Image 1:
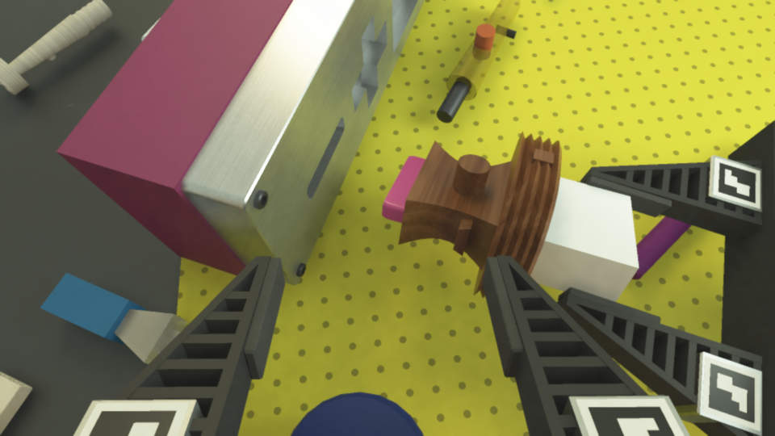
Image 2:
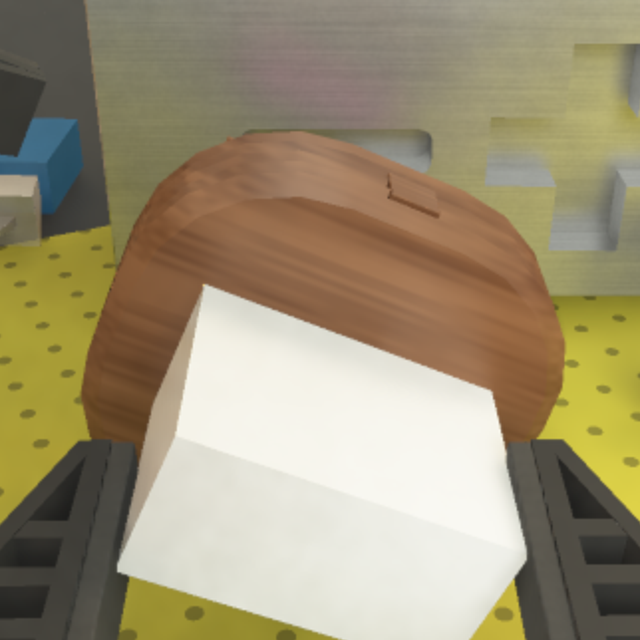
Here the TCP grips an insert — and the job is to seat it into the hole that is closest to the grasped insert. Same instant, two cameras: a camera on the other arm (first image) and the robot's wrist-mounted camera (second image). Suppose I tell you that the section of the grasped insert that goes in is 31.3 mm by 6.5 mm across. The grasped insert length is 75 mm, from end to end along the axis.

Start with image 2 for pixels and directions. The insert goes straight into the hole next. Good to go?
No. Twist the insert 23° counterclockwise, as seen from its tail end. Shift the insert 3 mm right. Then slide it straight in.

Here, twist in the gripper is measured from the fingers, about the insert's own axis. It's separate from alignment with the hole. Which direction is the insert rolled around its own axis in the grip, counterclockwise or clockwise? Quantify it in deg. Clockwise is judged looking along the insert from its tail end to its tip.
23° clockwise
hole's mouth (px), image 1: (326, 157)
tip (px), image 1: (396, 184)
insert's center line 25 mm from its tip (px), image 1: (467, 204)
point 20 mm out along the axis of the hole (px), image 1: (380, 172)
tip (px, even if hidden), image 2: (322, 218)
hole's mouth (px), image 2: (336, 152)
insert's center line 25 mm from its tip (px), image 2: (322, 299)
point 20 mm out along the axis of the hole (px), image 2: (338, 199)
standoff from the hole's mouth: 27 mm
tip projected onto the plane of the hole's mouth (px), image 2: (322, 152)
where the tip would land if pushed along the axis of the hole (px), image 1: (324, 163)

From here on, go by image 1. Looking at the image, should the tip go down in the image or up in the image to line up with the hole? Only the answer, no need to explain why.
up

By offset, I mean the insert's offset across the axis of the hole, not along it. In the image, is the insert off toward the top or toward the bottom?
Bottom

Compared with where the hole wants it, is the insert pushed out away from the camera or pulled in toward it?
Pulled in

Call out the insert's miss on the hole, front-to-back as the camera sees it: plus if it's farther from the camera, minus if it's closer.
-1 mm
